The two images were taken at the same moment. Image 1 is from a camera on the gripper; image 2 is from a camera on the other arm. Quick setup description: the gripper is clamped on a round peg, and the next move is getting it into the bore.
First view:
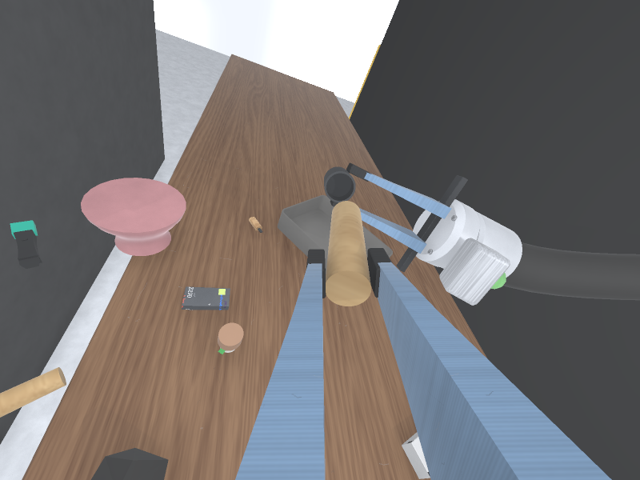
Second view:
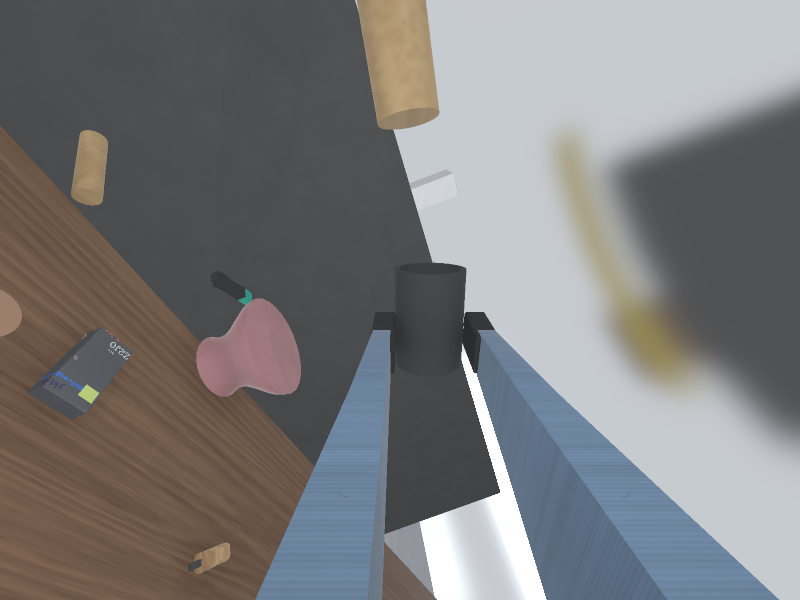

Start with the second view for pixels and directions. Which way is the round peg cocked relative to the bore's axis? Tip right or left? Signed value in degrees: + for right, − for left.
+10
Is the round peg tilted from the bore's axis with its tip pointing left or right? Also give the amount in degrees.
right, 10°
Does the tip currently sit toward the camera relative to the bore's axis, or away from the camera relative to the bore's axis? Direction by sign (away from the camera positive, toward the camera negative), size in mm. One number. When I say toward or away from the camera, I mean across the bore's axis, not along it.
-5.0
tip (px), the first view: [346, 214]
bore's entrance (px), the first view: [340, 187]
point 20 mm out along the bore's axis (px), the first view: [342, 192]
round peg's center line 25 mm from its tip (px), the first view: [346, 234]
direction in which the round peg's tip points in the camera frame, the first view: [0.08, -0.50, 0.86]
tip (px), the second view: [408, 119]
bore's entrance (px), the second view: [430, 268]
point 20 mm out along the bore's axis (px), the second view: [431, 203]
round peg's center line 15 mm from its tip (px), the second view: [399, 56]
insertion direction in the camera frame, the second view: [0.00, 0.96, 0.27]
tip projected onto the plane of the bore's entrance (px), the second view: [407, 270]
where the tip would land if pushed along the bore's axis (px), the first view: [340, 198]
